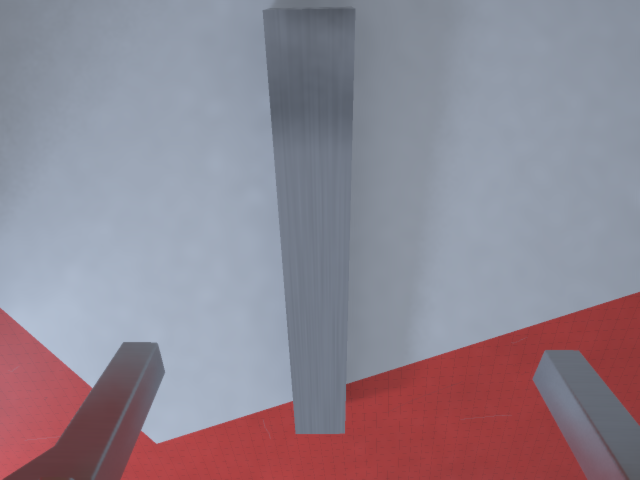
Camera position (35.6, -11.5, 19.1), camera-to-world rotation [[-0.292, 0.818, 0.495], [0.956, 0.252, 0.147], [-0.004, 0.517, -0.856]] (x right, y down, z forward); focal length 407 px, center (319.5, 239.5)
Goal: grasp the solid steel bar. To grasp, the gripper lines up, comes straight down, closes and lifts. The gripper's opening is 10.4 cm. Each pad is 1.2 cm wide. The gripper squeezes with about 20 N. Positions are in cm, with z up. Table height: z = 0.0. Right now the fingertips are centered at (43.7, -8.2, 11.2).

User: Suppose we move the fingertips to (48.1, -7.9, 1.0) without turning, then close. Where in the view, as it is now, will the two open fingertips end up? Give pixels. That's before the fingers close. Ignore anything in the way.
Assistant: (221, 271) and (411, 274)

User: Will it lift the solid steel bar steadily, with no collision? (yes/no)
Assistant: yes

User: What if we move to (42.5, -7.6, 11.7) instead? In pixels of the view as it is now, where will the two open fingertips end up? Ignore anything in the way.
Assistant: (181, 347) and (591, 354)

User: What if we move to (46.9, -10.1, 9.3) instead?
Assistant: (115, 366) and (413, 372)

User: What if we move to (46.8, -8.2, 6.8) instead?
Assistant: (190, 326) and (446, 331)

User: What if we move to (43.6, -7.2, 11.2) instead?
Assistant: (196, 364) and (569, 371)

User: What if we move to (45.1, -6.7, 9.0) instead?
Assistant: (222, 344) and (522, 350)

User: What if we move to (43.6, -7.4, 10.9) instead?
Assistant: (191, 352) and (558, 359)
